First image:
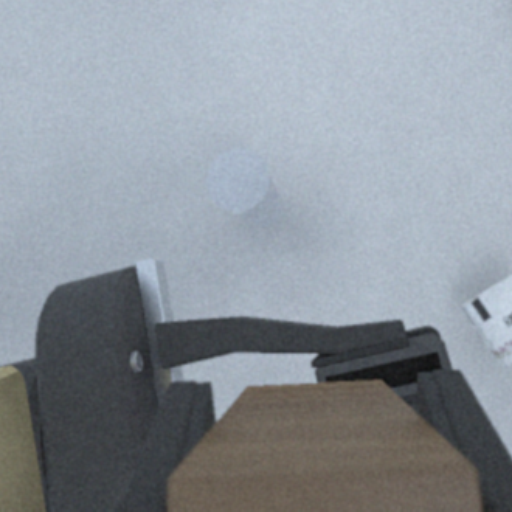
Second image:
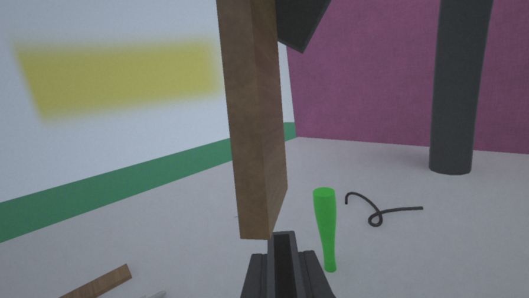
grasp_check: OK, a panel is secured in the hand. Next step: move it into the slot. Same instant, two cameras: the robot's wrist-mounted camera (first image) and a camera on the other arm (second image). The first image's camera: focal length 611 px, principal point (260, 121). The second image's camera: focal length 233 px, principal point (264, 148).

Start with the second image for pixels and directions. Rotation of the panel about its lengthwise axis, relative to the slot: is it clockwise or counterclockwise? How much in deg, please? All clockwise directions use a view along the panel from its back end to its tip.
10° clockwise
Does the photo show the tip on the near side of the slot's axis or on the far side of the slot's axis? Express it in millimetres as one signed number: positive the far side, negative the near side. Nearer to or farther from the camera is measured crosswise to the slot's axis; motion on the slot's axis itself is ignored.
-14.1
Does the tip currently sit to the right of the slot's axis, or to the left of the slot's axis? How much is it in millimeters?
2.4 mm left
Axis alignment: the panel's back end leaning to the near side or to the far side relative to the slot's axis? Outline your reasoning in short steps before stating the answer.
If it were straight, the panel would be seen about 61° from end-on
It's seen about 68° from end-on
Its back end leans 68 - 61 = 7° to the far side, so its tip points to the near side
Answer: Far side
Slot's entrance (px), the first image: (384, 376)
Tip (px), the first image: (314, 396)
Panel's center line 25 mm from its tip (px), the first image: (316, 415)
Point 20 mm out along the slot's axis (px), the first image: (383, 388)
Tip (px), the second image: (269, 208)
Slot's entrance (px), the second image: (283, 261)
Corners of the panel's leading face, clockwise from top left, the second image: (269, 188), (288, 188), (270, 240), (240, 239)
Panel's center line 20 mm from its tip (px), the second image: (262, 121)
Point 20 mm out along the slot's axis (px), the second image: (278, 205)
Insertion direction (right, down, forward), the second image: [0.09, 0.96, 0.26]
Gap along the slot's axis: 27.3 mm
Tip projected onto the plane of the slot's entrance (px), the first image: (326, 380)
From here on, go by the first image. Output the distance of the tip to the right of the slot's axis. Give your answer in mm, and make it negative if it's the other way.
-14.3
